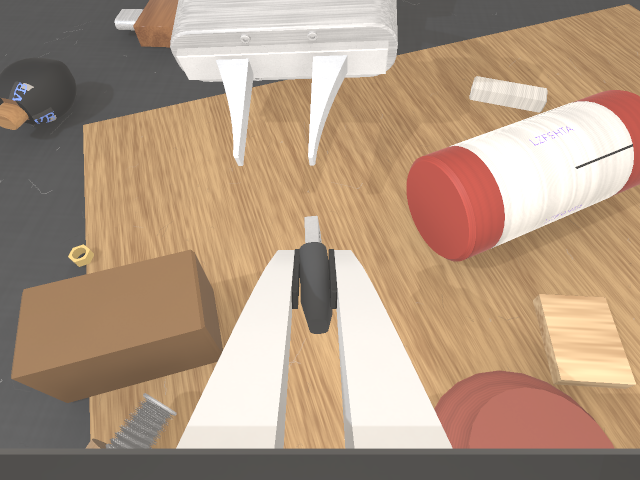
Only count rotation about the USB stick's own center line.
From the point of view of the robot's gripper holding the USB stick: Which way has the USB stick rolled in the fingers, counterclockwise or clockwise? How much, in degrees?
6.4° counterclockwise
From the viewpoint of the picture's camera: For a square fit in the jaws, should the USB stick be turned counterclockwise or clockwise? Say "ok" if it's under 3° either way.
Clockwise
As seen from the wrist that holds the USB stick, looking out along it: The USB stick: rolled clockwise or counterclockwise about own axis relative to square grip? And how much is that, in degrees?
6.4° counterclockwise
